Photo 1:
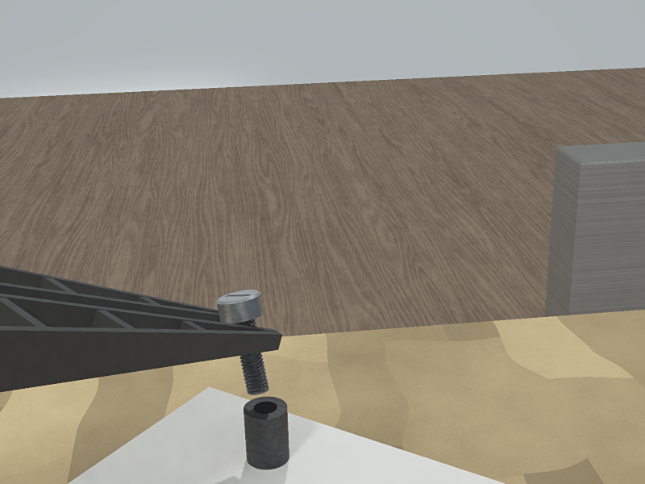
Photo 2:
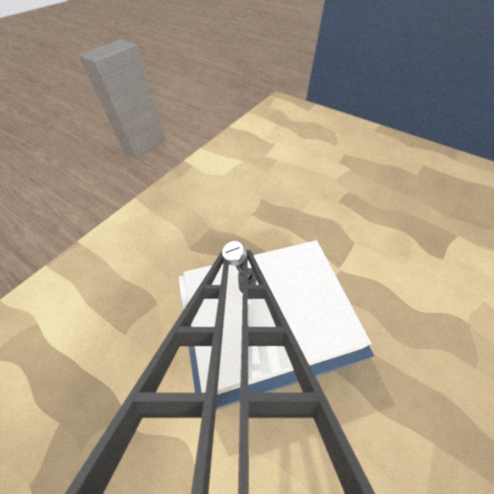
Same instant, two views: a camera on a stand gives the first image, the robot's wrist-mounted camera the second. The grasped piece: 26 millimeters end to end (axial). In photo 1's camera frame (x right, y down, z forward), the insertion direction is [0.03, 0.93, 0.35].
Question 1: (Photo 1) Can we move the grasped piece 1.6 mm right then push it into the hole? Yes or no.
No. Swing the grasped piece's back end 8° right and 12° to the near side, pivoting on its tip. Then make that move, and push it straight in.
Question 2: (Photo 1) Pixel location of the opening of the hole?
[265, 407]
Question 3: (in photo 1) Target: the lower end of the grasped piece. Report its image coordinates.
[258, 391]
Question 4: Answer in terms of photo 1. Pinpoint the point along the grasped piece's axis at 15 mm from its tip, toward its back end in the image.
[246, 335]
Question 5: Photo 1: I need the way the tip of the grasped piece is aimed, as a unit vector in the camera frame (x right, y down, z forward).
[0.19, 0.97, 0.17]
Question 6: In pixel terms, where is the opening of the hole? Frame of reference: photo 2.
[247, 275]
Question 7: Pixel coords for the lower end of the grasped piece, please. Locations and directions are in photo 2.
[245, 273]
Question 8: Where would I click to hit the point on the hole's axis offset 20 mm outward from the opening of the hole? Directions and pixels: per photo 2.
[247, 258]
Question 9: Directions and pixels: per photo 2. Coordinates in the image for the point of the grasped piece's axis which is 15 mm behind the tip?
[238, 260]
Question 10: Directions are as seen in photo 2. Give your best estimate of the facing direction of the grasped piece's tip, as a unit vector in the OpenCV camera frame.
[0.25, 0.54, 0.81]
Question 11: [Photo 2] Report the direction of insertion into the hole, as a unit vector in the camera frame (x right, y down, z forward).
[0.00, 0.55, 0.83]
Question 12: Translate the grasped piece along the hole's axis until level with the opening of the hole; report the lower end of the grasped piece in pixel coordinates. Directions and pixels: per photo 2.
[245, 277]
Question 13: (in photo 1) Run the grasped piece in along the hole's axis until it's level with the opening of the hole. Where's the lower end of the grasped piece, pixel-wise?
[259, 408]
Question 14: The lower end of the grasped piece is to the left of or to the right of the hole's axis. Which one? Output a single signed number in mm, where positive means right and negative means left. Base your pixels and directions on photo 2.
-0.9
